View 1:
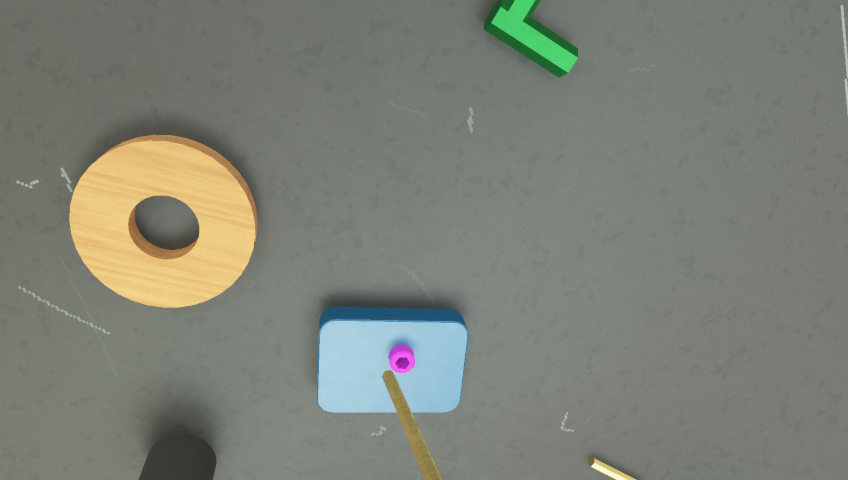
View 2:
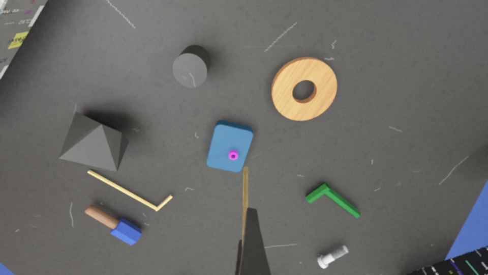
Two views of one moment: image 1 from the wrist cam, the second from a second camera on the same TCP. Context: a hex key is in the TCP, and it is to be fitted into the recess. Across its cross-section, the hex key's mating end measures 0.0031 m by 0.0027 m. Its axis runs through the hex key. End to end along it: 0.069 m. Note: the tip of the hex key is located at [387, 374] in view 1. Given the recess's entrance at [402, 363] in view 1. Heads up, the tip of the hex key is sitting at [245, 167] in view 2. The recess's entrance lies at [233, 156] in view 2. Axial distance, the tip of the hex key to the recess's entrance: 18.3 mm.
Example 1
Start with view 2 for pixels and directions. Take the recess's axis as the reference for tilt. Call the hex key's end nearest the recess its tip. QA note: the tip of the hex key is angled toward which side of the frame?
Right
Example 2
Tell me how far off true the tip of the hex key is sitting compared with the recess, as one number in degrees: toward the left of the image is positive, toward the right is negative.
-2°
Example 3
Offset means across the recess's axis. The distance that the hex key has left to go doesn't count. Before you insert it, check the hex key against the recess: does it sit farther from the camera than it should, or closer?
Closer
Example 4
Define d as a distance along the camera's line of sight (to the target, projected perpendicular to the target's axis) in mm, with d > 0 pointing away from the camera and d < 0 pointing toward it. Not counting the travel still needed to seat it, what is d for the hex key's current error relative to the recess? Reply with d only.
-3.4
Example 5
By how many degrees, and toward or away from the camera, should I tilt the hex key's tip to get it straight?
9 degrees, away from the camera.
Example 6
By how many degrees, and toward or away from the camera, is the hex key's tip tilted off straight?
9 degrees, toward the camera.
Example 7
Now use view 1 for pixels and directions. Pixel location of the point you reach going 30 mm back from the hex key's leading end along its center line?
[422, 453]
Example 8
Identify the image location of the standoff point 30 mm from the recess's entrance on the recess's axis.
[414, 432]
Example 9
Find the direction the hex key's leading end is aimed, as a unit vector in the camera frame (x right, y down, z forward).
[-0.28, -0.36, 0.89]
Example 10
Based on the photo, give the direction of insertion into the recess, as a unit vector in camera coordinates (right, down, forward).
[-0.12, -0.37, 0.92]
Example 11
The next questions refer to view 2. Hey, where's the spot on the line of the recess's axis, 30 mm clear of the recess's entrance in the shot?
[232, 183]
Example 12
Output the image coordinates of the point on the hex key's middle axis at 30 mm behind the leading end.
[245, 205]
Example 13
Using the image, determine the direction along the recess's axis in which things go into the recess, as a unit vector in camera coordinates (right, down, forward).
[-0.02, -0.52, 0.85]
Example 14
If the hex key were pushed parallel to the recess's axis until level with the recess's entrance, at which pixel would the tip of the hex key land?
[245, 152]
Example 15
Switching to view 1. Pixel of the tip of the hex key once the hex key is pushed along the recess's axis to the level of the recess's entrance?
[383, 337]
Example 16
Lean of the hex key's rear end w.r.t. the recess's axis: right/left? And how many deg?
right, 9°
